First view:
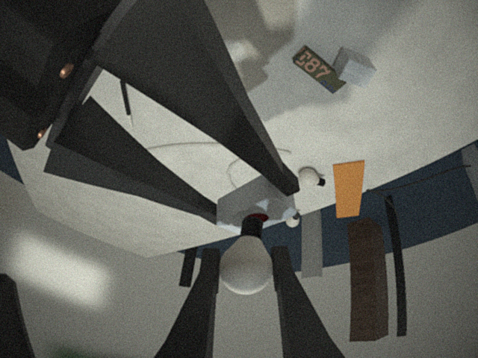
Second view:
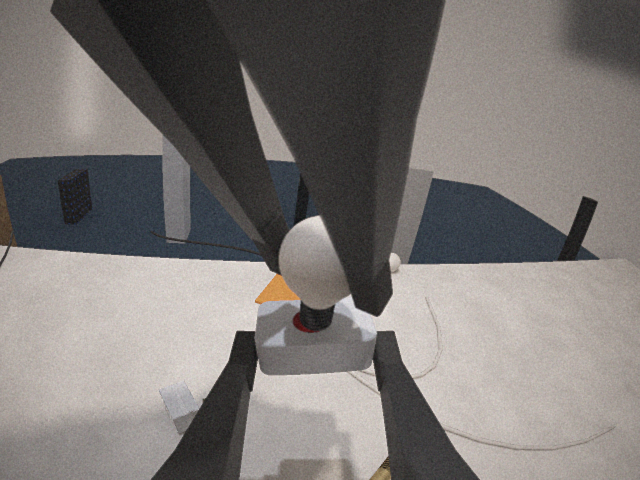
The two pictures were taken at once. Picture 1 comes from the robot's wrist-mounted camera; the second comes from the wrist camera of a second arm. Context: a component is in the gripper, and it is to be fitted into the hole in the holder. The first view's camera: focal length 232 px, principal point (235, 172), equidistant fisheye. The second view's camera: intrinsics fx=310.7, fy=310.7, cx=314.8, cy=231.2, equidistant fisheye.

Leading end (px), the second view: (315, 318)
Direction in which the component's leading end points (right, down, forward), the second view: [-0.08, 0.83, 0.56]
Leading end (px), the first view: (252, 221)
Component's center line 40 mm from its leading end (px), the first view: (241, 292)
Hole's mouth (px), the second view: (311, 320)
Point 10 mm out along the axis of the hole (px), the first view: (257, 235)
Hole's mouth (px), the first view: (256, 218)
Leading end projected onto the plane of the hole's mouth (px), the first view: (252, 218)
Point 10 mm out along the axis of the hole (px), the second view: (310, 298)
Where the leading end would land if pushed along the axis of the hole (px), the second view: (315, 322)

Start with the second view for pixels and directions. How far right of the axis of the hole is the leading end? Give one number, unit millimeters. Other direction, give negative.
2

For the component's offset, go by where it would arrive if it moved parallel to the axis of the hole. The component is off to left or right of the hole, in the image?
Right
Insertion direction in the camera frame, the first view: [-0.01, -0.78, 0.62]

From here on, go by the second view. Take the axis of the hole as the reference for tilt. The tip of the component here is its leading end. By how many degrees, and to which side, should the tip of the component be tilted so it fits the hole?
5° to the right
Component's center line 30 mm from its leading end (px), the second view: (323, 252)

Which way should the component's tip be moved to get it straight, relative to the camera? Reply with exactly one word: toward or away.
toward

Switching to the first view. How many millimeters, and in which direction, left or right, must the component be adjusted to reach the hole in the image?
2 mm, right

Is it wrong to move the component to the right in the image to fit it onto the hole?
No
